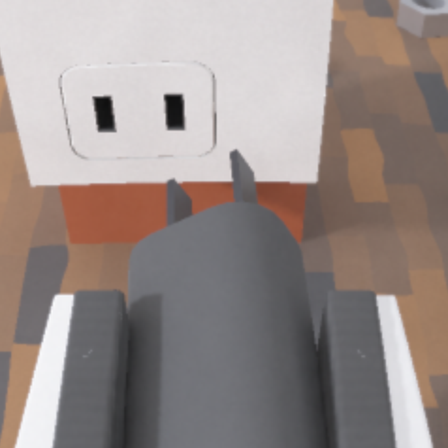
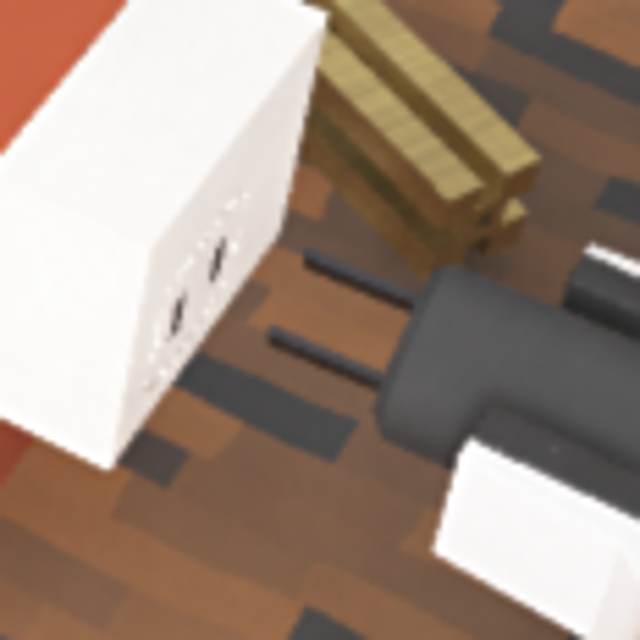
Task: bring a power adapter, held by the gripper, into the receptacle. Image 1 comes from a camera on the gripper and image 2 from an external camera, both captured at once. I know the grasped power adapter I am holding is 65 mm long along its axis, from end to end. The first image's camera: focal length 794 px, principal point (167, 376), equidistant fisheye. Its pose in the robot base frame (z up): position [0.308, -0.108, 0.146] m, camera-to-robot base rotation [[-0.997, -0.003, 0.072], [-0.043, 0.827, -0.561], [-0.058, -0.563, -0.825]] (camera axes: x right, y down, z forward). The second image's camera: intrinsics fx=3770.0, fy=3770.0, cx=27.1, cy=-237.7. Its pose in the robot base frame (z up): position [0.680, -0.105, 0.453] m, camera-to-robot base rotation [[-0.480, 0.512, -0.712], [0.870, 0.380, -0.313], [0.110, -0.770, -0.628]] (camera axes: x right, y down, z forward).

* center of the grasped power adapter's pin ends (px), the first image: (210, 175)
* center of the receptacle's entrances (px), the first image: (139, 113)
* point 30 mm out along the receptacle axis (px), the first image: (126, 231)
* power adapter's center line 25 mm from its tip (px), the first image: (217, 281)
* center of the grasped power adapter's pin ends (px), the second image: (286, 295)
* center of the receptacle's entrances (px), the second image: (197, 288)
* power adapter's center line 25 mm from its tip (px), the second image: (445, 363)
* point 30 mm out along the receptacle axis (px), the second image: (387, 378)
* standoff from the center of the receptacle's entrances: 9.3 mm
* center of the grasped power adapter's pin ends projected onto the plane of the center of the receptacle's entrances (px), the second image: (229, 268)
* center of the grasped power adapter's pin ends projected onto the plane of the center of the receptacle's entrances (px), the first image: (210, 142)

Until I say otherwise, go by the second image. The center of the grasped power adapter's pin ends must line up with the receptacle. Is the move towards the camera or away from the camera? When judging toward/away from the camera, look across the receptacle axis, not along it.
towards

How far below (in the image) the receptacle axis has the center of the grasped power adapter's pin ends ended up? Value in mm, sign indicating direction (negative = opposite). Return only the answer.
-4.5

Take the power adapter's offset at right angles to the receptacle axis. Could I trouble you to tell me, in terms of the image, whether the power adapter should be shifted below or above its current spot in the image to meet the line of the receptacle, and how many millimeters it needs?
Below, 4.5 mm

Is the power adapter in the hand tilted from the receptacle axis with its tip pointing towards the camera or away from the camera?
towards

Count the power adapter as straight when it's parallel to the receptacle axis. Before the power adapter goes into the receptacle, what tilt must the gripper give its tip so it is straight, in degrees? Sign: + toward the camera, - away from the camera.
-2°

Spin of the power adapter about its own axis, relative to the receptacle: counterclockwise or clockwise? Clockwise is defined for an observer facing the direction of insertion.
counterclockwise

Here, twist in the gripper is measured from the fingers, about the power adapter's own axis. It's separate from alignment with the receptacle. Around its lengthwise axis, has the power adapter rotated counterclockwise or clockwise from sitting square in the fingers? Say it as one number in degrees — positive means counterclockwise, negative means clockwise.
29

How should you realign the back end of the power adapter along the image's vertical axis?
Tilt it down

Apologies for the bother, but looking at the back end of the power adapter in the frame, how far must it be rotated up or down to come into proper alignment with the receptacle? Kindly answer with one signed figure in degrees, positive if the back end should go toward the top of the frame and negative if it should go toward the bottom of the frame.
-2°

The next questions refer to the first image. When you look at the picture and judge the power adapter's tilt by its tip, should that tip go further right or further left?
The tip should go further right.

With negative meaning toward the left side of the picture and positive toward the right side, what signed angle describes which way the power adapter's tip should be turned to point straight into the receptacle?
+3°
